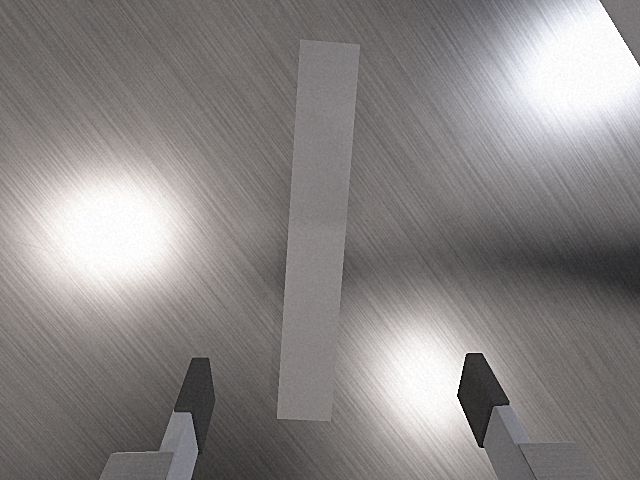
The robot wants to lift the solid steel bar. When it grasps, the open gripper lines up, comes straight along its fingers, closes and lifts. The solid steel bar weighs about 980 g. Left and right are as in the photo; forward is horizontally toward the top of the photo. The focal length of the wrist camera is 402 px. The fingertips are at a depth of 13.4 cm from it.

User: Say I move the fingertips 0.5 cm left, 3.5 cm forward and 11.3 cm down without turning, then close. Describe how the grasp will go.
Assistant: It's held firmly, and lifts cleanly.

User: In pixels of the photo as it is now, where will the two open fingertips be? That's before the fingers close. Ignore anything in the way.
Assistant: (246, 237) and (383, 236)

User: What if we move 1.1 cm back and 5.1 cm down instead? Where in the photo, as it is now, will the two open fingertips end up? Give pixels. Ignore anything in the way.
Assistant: (239, 352) and (418, 349)
